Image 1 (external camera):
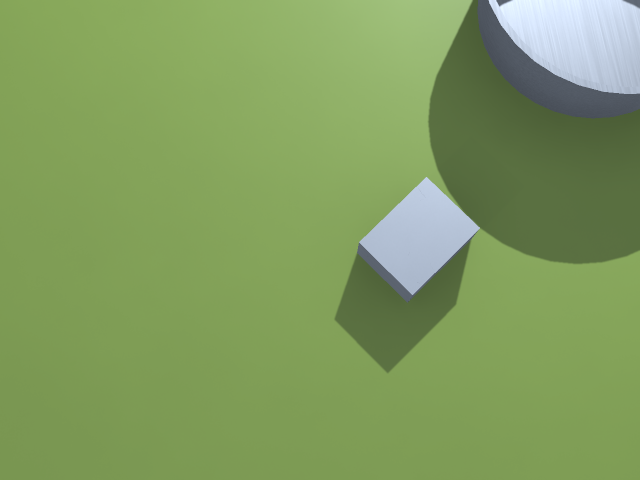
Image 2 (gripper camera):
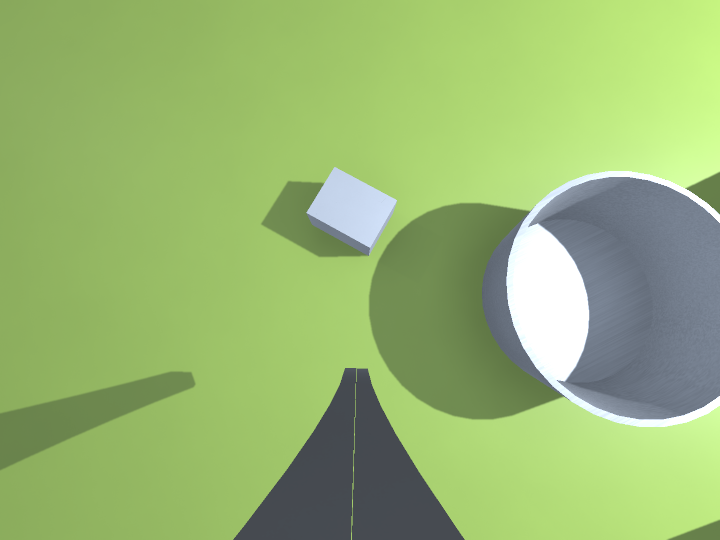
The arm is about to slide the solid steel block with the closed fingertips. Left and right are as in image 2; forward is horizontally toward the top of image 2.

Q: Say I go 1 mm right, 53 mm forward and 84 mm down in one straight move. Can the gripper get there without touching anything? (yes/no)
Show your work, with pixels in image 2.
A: Path of the gripper's tip: [356, 376] to [357, 280]
Height above the table: 76 mm to -8 mm
After 90 mm, a finger hits the table at [351, 290].
Answer: no
